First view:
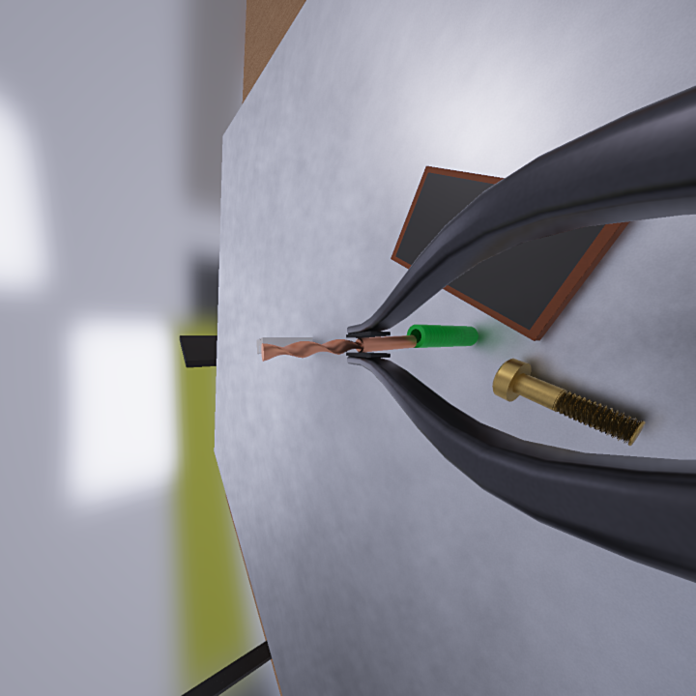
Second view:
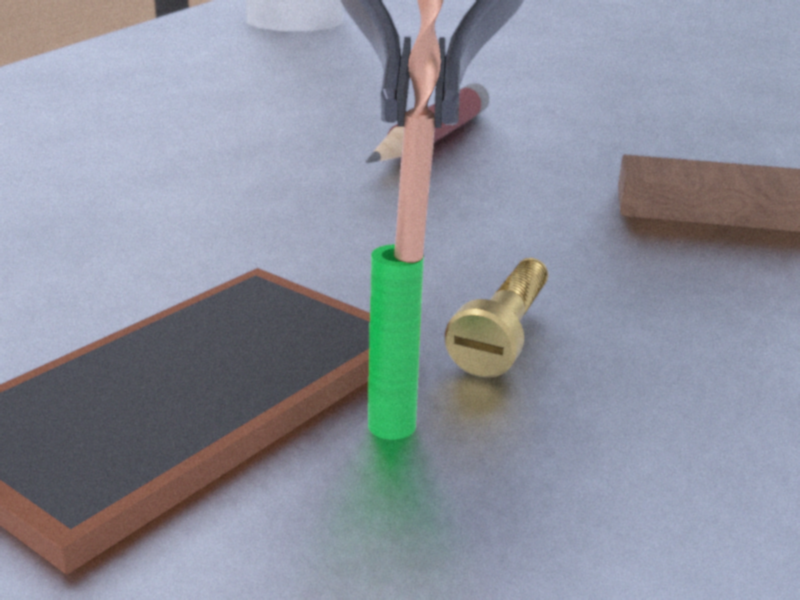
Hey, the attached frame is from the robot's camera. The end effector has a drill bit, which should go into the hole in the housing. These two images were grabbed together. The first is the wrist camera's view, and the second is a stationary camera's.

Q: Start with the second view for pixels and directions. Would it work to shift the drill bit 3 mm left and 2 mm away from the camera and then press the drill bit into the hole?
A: Not yet. Tilt the drill bit's tail end 2.2° left, pivoting on its leading end. Then make that move, and guide it straight in.
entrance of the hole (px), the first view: x=415, y=336
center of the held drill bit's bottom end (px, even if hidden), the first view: x=412, y=341
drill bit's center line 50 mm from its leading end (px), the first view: x=337, y=347
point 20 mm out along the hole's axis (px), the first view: x=389, y=336
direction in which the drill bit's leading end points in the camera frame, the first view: [0.83, -0.06, 0.56]
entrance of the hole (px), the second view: x=397, y=254
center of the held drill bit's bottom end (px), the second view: x=408, y=257
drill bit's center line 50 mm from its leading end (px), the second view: x=424, y=59
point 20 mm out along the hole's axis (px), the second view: x=399, y=180
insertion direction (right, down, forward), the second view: [-0.03, 0.89, 0.46]
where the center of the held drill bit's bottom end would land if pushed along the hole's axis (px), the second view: x=408, y=258
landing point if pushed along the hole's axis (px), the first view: x=413, y=341

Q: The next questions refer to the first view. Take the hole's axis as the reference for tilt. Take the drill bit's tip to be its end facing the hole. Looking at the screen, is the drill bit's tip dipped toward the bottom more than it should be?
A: No

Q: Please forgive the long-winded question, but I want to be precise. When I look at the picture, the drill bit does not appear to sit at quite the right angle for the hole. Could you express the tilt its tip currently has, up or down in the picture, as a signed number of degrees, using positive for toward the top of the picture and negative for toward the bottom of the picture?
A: +2.3°
